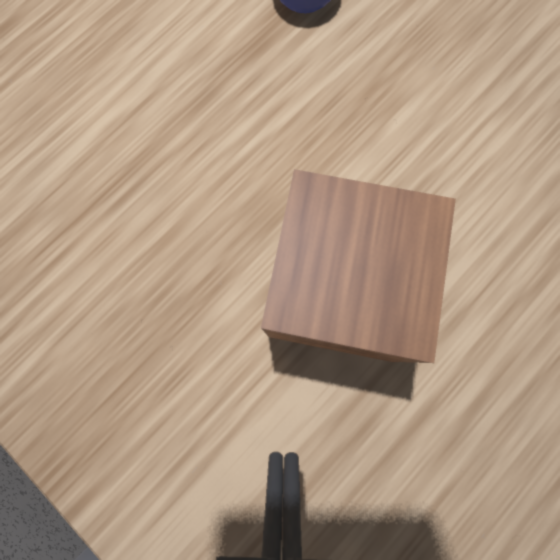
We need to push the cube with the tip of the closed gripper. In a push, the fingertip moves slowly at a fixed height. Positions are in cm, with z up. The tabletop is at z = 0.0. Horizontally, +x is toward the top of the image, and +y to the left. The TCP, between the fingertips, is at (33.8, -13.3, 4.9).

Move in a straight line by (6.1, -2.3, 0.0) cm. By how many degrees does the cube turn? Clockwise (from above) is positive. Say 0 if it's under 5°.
0

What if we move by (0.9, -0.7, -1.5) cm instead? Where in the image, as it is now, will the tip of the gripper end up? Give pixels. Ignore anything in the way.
(301, 439)

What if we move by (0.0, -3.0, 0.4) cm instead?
(373, 478)

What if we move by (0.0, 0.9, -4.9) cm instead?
(265, 445)
